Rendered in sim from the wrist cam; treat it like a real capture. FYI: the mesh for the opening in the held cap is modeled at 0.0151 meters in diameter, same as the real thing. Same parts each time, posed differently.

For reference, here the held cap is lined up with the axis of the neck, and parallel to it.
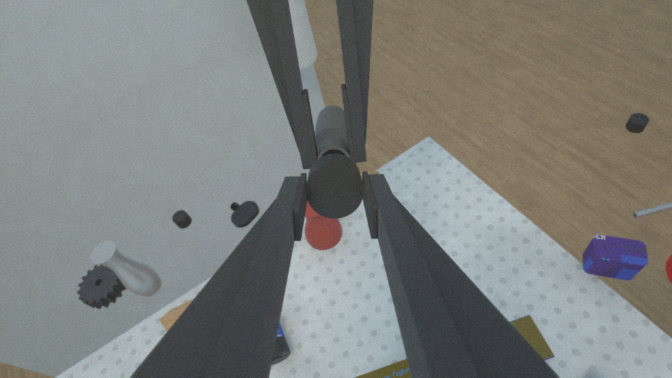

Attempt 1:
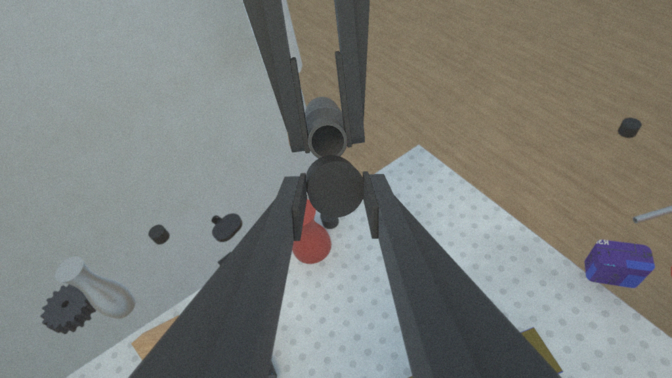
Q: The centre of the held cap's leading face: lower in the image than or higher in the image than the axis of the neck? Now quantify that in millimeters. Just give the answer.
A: 13.5 mm lower
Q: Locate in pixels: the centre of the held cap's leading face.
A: (331, 180)
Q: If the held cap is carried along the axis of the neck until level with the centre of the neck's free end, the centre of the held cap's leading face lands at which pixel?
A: (331, 180)
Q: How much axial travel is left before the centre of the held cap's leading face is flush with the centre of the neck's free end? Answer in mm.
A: Hard to tell from nearly end-on: roughly 0 to 3 mm. A look from the side would settle it.

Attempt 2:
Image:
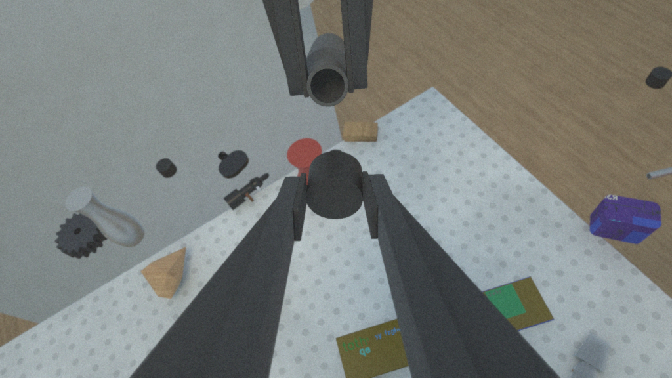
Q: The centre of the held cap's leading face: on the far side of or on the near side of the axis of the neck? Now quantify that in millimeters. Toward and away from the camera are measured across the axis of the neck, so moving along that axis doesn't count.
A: 28.3 mm to the far side
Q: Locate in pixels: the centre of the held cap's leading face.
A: (335, 171)
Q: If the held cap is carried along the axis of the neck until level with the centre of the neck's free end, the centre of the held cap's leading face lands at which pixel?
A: (335, 168)
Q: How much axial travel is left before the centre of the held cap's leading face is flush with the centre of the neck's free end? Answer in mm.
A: Hard to tell from nearly end-on: roughly 0 to 5 mm. A look from the side would settle it.

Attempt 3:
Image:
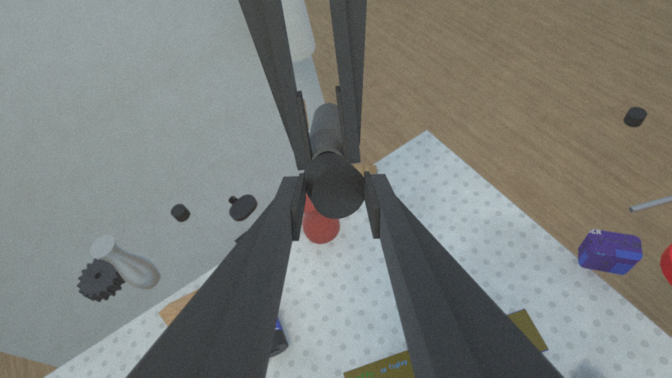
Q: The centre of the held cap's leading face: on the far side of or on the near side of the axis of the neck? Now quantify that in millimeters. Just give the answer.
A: 1.8 mm to the near side
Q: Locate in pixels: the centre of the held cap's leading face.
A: (327, 178)
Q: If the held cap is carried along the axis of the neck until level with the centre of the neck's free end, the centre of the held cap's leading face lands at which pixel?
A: (328, 159)
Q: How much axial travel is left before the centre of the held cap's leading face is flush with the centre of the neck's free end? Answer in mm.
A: 22.3 mm

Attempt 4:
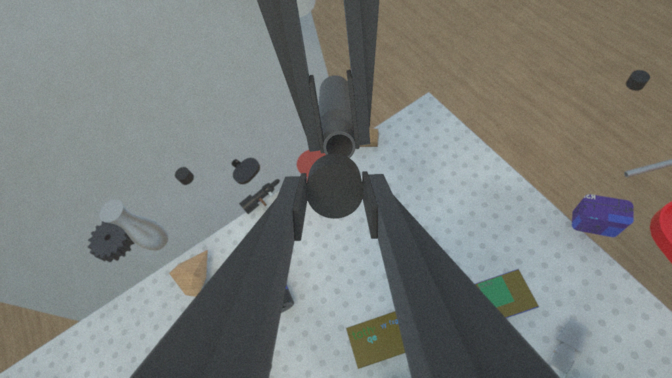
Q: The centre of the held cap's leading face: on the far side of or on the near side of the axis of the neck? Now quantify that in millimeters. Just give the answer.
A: 0.2 mm to the near side
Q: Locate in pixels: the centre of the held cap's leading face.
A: (334, 178)
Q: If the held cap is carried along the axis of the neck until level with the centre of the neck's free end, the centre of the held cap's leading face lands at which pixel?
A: (333, 147)
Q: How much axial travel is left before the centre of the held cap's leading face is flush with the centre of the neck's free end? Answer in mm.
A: 30.7 mm
